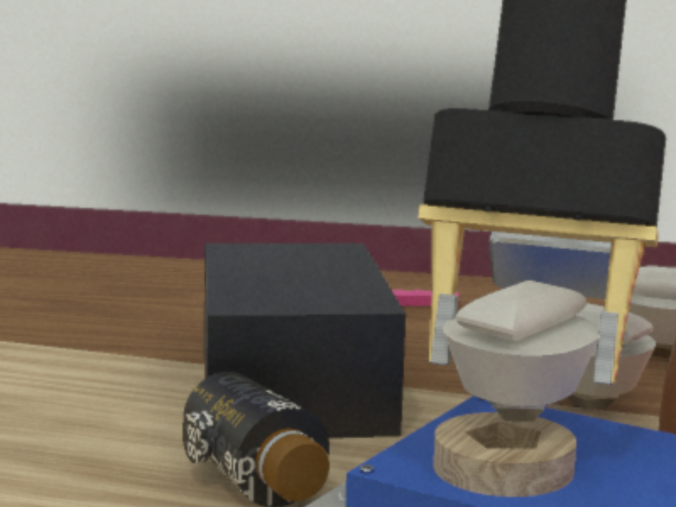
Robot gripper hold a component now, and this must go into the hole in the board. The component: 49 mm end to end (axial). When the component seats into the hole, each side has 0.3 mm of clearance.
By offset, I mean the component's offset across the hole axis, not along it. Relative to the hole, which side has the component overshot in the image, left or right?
Right
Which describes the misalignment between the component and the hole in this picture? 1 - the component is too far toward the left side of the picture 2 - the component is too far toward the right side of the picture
2
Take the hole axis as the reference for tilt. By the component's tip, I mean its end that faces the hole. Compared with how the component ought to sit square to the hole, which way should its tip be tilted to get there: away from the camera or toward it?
Toward it
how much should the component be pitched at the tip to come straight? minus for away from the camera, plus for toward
+2.1°
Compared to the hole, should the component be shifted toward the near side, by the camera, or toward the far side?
Toward the near side, 7.8 mm.
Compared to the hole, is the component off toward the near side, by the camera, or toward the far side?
Toward the far side, 7.8 mm.
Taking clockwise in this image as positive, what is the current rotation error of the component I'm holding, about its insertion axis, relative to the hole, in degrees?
+9.9°
